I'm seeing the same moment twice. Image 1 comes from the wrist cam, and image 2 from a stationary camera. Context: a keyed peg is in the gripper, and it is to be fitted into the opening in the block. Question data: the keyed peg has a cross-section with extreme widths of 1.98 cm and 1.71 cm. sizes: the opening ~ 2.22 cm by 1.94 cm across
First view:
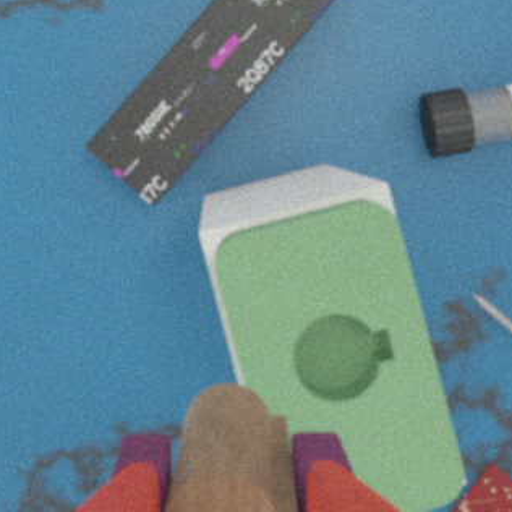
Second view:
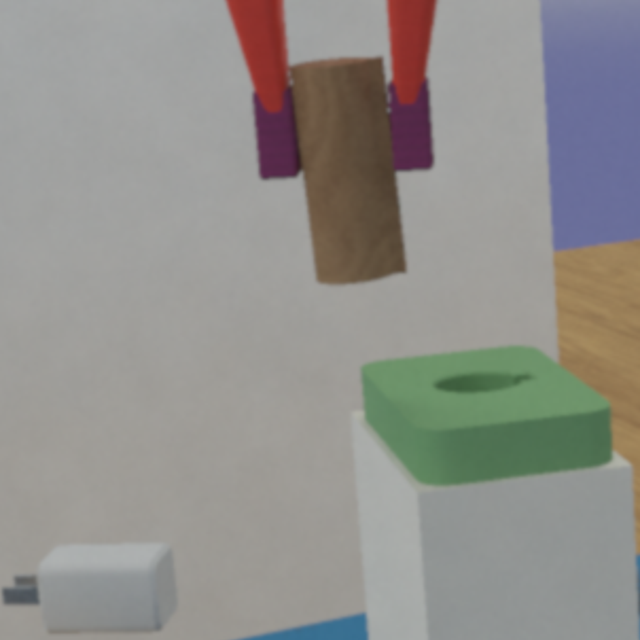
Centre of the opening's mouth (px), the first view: (337, 358)
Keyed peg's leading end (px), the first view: (228, 426)
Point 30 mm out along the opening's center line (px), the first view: (358, 396)
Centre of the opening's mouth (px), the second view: (477, 381)
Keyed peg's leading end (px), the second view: (355, 276)
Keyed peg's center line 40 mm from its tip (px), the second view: (332, 90)
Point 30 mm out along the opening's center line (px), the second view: (469, 248)
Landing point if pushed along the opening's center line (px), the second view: (364, 395)
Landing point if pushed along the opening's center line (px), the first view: (226, 388)

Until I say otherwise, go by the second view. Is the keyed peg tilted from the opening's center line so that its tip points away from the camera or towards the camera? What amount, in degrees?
Away, 1°

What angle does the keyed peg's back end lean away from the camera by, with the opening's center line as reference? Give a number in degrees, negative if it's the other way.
-1

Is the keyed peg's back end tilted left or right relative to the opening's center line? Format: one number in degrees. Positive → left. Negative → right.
2

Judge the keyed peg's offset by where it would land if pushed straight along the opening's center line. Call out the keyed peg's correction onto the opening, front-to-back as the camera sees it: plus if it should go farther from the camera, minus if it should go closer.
+5.3 mm

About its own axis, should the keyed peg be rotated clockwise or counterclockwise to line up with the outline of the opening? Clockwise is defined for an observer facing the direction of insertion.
Counterclockwise
